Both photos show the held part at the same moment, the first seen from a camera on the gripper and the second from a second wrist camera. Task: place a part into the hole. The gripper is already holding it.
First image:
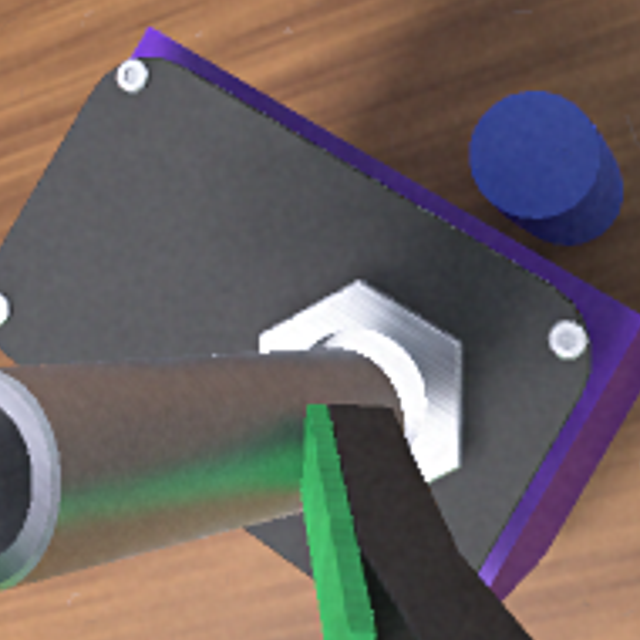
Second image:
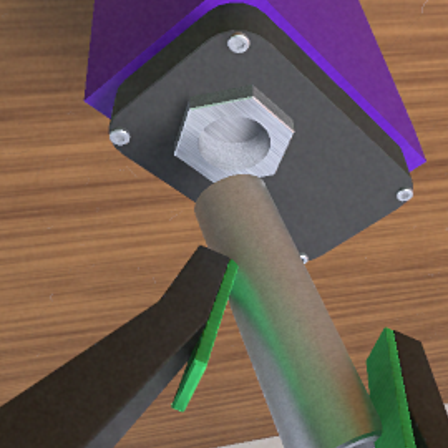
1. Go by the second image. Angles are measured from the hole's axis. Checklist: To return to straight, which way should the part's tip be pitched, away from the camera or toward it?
The tip should be pitched 6.0° away from the camera.
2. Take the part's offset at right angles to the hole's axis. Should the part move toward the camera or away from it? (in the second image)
away
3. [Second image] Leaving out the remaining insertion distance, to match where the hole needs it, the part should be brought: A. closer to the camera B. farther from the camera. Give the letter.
B
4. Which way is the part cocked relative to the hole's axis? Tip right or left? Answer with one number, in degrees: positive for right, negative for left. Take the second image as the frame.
-17.6
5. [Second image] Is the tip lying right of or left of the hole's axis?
left
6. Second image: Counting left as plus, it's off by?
1.3 mm
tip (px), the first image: (339, 421)
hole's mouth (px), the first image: (356, 398)
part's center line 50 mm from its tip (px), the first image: (88, 461)
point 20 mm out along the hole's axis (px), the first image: (330, 412)
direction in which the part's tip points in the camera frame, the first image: [0.57, 0.17, 0.81]
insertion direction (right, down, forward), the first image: [0.28, 0.18, 0.94]
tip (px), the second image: (230, 200)
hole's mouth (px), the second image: (234, 144)
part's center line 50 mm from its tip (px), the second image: (311, 385)
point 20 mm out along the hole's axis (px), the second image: (236, 195)
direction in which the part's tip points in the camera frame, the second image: [-0.43, -0.66, 0.61]
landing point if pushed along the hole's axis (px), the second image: (229, 140)
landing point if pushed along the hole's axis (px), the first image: (367, 405)
